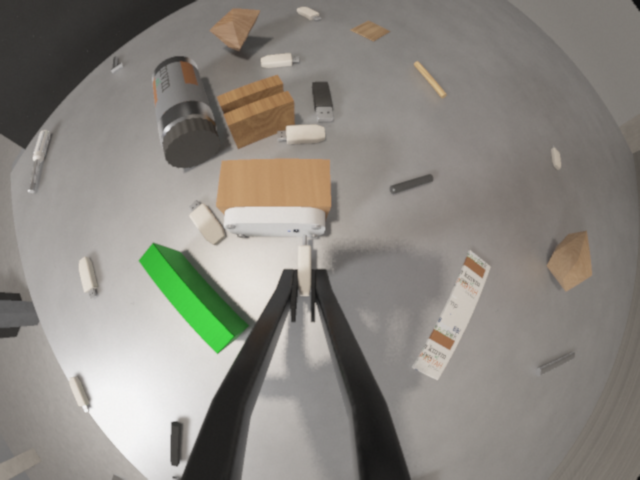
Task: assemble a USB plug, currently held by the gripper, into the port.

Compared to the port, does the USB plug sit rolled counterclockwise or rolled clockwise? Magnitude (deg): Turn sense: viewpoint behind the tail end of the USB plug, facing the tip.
Hard to tell from this view: probably between 25.0° clockwise and 9.0° counterclockwise. I'd look again from closer, or from another side.
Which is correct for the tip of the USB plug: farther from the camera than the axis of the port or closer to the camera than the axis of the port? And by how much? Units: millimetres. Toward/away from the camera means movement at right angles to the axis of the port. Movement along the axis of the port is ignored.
Unclear from this view: probably between 5.0 mm closer and 7.0 mm farther. A closer look or another angle would help.
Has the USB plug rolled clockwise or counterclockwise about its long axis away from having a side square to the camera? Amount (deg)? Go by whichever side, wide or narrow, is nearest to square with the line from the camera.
Unclear from this view: somewhere between 14.0° clockwise and 20.0° counterclockwise. I'd look again from closer, or from another side.
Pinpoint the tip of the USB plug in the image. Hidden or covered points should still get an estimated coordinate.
[305, 236]
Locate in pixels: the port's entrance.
[296, 230]
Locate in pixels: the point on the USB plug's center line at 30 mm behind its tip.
[304, 286]
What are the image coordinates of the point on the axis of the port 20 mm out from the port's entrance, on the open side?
[295, 265]
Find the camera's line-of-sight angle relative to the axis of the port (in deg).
77.4°
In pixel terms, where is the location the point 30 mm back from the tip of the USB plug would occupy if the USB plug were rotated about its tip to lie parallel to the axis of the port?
[304, 286]
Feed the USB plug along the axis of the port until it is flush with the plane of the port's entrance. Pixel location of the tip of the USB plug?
[305, 232]
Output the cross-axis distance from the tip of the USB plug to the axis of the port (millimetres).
6.3 mm
